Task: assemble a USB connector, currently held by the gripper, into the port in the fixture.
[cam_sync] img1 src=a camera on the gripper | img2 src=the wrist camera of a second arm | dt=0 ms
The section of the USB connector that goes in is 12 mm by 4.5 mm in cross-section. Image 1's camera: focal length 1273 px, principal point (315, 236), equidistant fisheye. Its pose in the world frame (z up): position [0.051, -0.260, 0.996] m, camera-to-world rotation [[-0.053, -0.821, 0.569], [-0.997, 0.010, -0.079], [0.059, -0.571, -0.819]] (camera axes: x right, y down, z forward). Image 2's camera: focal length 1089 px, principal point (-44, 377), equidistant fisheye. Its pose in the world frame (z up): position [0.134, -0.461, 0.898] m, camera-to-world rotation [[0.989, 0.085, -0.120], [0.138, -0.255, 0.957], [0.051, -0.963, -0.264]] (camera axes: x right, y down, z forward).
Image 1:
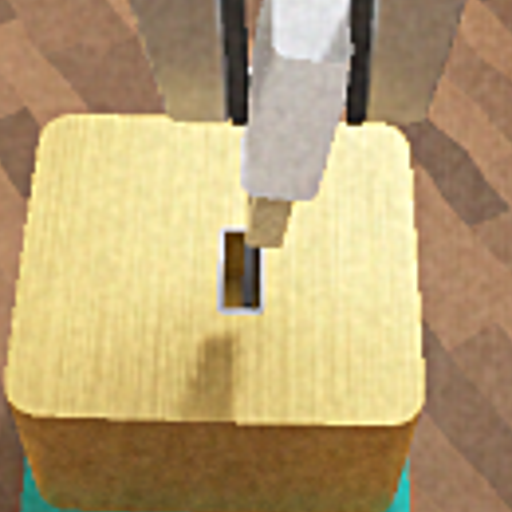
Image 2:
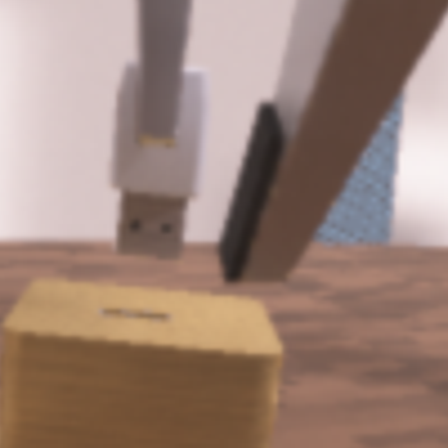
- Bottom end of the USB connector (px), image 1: (264, 208)
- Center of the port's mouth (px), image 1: (241, 269)
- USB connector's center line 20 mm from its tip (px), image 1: (290, 100)
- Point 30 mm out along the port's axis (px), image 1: (245, 120)
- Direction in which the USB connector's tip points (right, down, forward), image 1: [-0.18, 0.58, 0.79]
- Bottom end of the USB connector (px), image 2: (148, 254)
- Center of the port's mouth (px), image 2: (135, 314)
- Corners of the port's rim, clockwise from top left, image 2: (103, 308), (168, 315), (168, 320), (101, 313)
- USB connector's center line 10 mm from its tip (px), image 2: (153, 200)
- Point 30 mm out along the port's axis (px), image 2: (148, 151)
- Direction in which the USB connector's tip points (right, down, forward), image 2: [-0.05, 0.92, 0.38]
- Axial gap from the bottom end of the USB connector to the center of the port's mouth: 12 mm
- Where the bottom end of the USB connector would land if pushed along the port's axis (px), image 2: (142, 317)
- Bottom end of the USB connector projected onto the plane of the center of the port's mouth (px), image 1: (261, 261)
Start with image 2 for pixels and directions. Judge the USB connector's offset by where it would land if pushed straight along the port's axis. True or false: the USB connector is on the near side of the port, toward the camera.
True
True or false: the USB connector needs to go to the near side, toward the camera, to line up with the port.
False
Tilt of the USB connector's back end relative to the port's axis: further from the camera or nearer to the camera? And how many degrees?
6.8° nearer
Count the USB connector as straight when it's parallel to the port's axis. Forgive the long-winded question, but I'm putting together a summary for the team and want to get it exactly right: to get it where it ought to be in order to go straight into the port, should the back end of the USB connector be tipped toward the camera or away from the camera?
Away
